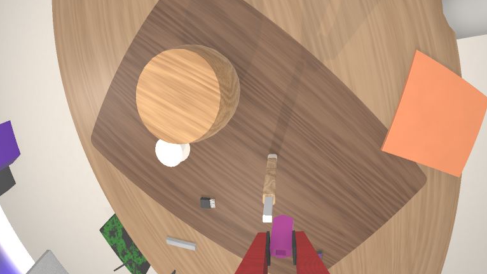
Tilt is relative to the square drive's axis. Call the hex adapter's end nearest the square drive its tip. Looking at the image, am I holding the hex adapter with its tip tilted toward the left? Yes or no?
No
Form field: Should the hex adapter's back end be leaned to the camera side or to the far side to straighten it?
The back end should be leaned 15° to the camera side.
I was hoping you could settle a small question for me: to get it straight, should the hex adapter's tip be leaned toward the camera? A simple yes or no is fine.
No
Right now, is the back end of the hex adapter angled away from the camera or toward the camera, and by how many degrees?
Away from the camera, 15 degrees
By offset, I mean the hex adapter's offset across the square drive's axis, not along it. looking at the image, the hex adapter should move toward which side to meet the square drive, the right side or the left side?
the left side
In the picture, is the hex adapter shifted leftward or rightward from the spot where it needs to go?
It's shifted rightward.
